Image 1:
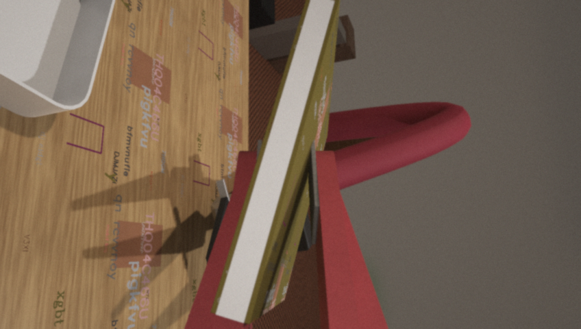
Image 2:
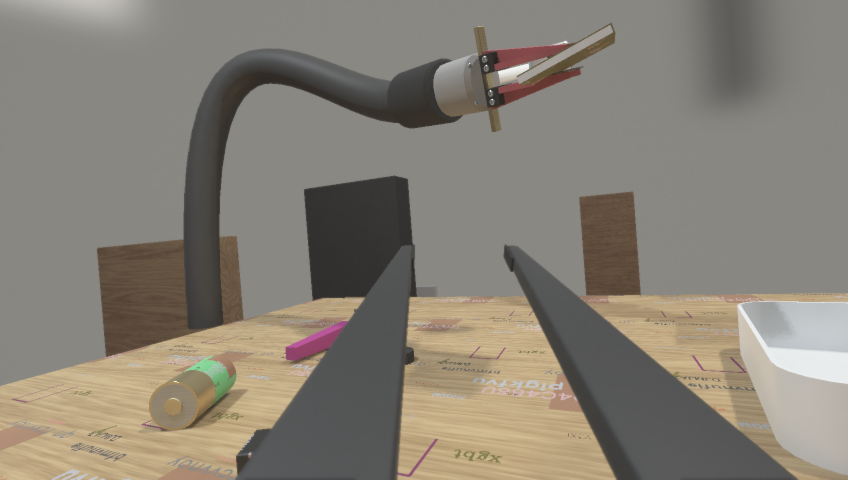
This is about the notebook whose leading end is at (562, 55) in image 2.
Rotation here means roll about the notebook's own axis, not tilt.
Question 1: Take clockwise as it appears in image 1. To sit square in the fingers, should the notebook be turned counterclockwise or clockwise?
counterclockwise

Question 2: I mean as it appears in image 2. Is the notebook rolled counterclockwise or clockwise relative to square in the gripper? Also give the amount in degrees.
counterclockwise, 15 degrees

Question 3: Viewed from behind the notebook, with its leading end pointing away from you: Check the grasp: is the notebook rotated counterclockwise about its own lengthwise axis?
no

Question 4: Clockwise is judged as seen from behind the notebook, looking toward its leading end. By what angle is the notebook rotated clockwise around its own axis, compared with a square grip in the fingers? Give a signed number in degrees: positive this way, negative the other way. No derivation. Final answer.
15
